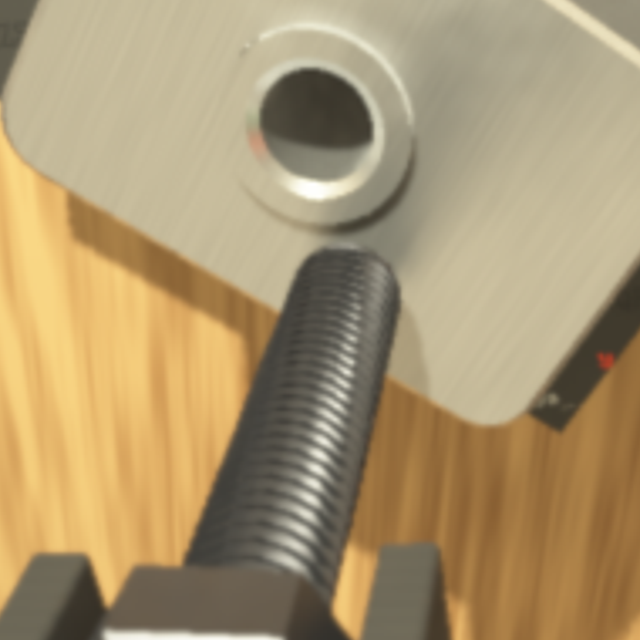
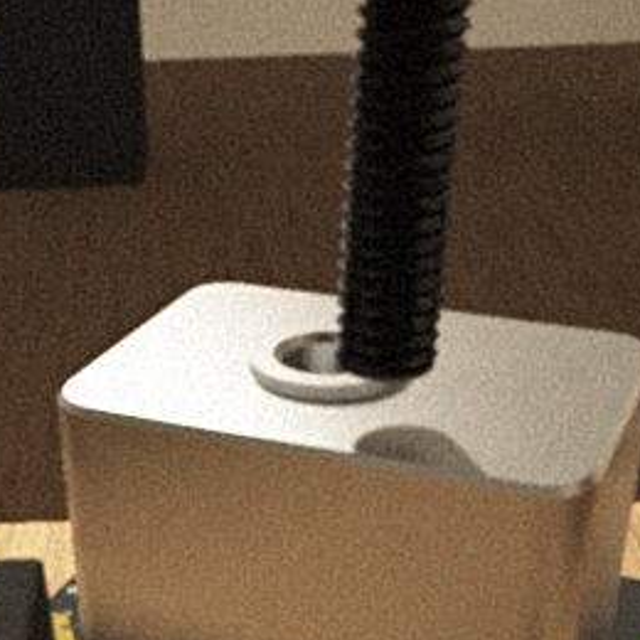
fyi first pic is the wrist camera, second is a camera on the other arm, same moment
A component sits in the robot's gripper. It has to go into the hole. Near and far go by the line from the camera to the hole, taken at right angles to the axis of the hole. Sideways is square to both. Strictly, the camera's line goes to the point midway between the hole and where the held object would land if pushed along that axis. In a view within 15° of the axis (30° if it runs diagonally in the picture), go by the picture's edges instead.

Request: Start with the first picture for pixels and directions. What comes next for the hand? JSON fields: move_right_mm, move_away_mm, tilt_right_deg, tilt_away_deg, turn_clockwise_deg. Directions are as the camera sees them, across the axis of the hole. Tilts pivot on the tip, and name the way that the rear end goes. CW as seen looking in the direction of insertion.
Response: {"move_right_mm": -17.3, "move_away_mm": -20.7, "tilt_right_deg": -2, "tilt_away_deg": 1, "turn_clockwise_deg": 0}
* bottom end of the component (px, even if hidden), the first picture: (348, 291)
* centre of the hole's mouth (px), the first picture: (314, 130)
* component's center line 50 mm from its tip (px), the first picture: (306, 427)
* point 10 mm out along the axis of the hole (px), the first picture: (303, 148)
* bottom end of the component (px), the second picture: (384, 363)
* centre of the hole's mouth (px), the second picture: (329, 352)
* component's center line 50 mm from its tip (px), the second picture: (407, 89)
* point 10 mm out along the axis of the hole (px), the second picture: (329, 306)
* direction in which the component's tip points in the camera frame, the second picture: [-0.01, 0.85, 0.53]
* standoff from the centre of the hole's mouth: 0.008 m
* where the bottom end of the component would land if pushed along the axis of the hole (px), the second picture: (382, 402)
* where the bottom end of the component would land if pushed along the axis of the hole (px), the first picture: (355, 273)
